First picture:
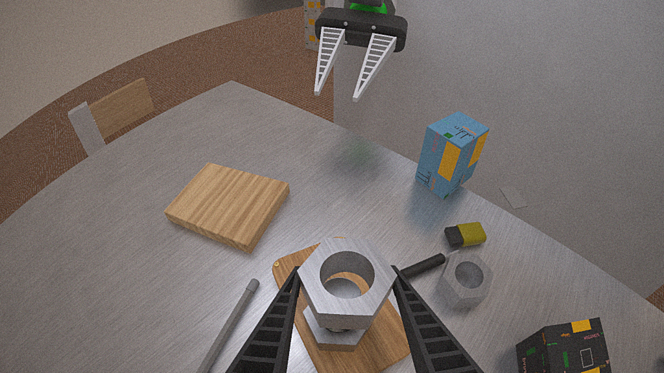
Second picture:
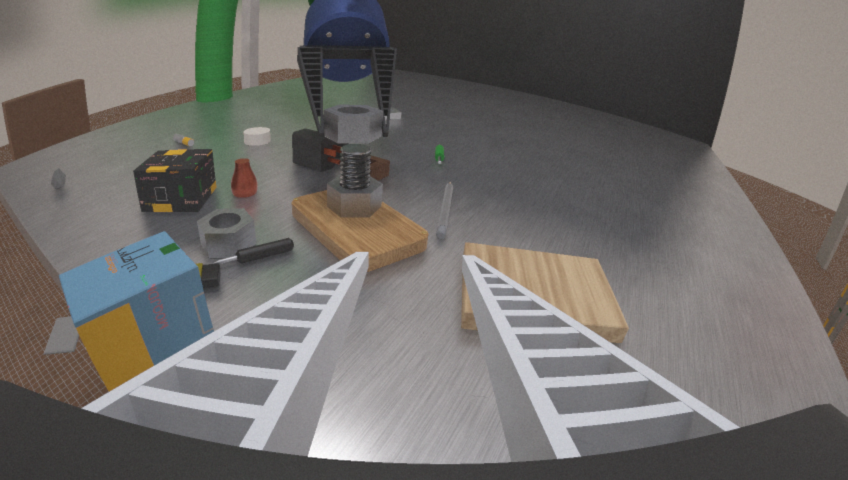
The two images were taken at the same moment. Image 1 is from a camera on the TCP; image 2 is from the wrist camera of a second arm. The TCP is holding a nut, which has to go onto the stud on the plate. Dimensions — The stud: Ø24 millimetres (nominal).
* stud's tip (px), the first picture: (339, 295)
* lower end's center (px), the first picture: (345, 293)
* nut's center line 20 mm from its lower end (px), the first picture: (347, 274)
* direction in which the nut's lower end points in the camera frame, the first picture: [0.00, 0.72, 0.70]
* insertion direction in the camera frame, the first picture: [0.00, 0.72, 0.70]
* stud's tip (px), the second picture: (356, 148)
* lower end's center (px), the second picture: (352, 136)
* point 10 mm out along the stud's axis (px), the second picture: (356, 135)
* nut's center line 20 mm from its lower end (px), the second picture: (353, 110)
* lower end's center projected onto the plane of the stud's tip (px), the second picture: (352, 147)
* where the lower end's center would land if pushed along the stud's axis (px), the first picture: (345, 299)
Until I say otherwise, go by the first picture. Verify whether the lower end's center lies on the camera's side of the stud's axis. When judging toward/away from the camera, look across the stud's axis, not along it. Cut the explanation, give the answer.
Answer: yes
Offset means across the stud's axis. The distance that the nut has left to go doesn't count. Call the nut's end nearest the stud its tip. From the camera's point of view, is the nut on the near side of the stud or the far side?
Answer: The near side.
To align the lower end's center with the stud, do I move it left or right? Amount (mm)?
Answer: left, 3.0 mm
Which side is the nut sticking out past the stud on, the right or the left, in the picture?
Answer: right
